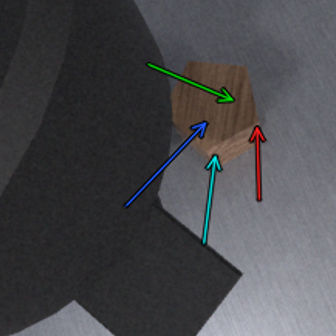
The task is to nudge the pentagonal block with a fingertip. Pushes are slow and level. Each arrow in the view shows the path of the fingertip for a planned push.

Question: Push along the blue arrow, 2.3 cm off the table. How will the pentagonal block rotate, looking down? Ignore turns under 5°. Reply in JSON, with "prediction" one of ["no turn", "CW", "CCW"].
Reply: {"prediction": "no turn"}
